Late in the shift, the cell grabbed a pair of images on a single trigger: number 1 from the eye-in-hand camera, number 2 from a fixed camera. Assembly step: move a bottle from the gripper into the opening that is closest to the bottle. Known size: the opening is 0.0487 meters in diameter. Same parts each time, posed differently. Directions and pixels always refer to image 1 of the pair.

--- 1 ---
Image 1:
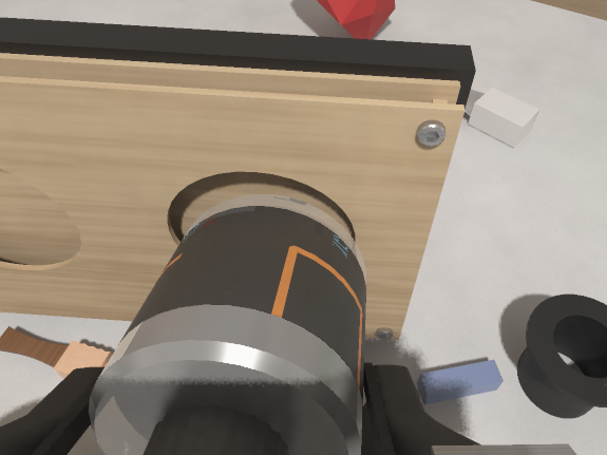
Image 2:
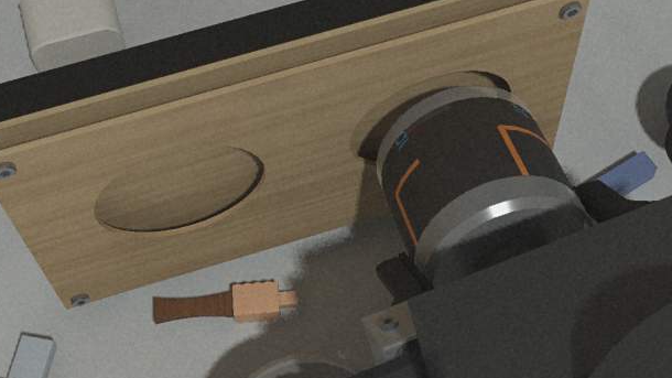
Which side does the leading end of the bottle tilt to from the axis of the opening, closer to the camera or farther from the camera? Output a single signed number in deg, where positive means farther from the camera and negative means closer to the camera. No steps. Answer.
19
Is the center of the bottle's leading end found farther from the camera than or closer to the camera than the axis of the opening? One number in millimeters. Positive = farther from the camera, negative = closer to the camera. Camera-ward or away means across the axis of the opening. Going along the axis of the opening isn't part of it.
2.1
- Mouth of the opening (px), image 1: (262, 237)
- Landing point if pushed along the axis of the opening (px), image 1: (278, 244)
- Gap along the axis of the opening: 8.4 mm

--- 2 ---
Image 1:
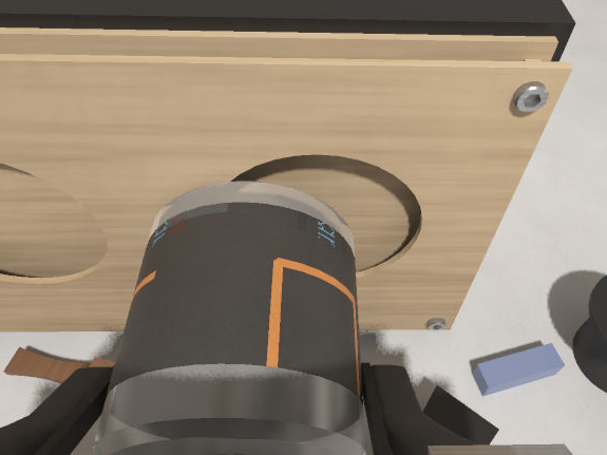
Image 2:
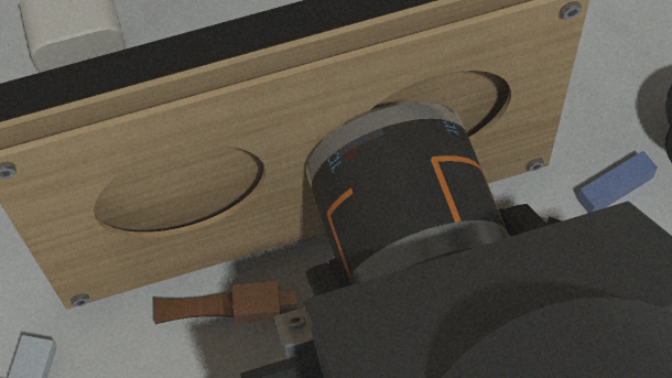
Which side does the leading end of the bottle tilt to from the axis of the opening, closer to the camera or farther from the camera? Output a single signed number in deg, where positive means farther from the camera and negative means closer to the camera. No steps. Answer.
0
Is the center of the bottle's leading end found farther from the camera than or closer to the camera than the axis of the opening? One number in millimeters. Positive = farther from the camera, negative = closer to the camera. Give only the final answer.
5.7
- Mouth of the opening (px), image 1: (316, 229)
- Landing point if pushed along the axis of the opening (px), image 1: (255, 240)
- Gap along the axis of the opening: 0.2 mm

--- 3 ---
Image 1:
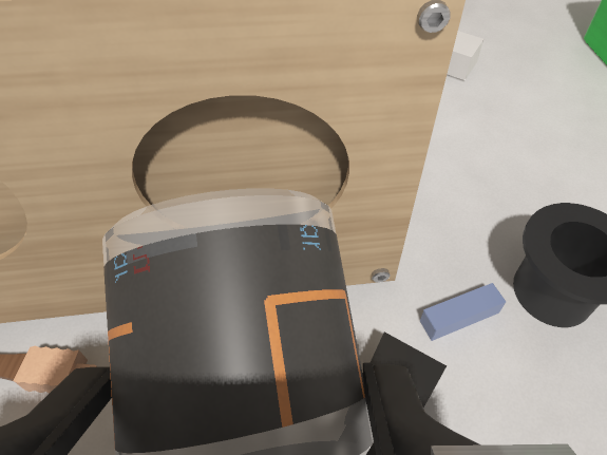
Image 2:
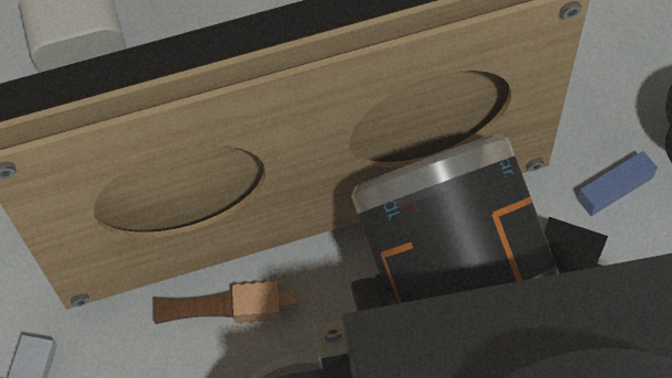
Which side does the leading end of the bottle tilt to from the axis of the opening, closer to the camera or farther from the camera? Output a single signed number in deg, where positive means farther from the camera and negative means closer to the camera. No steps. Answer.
-23
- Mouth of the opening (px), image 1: (245, 180)
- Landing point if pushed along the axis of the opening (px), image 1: (222, 182)
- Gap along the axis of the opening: 11.5 mm

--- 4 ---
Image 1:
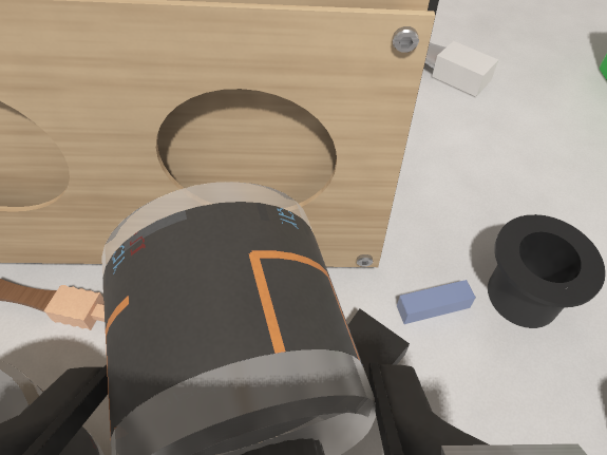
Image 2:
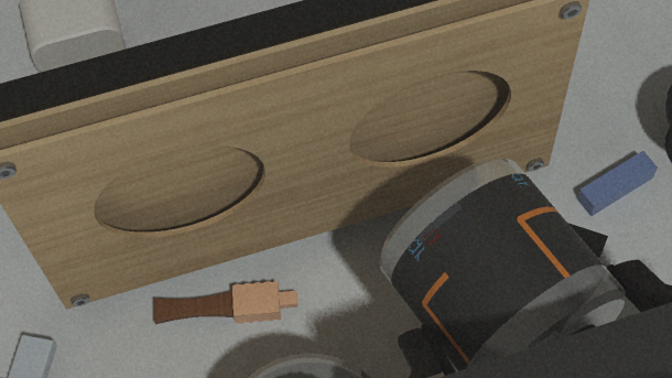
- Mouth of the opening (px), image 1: (248, 161)
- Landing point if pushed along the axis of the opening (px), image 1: (225, 158)
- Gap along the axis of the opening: 28.8 mm
